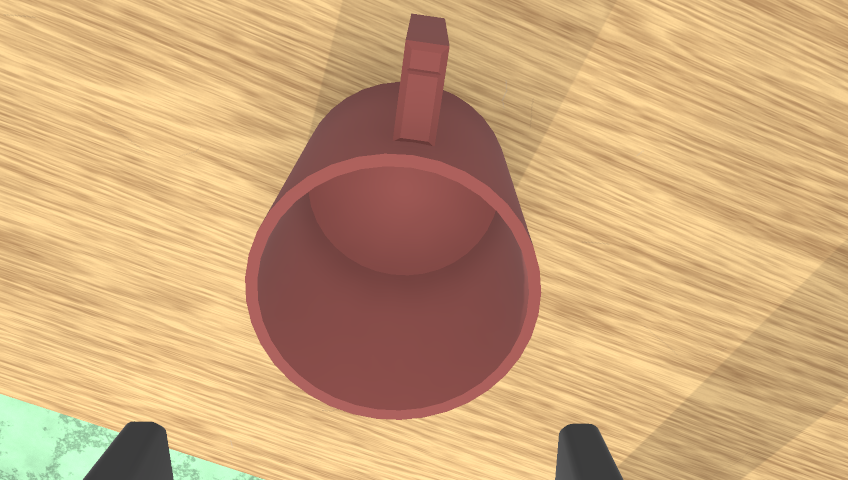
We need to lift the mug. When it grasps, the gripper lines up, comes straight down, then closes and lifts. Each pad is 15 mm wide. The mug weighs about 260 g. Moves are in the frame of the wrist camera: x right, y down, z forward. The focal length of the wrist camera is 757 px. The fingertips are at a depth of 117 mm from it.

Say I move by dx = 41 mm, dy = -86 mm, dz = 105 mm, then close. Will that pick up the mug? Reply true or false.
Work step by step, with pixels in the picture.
Open fingertips: (430, 61) and (634, 61)
Their height above the table: 71 mm
Way in: a finger hits the mug at (418, 50).
Answer: false
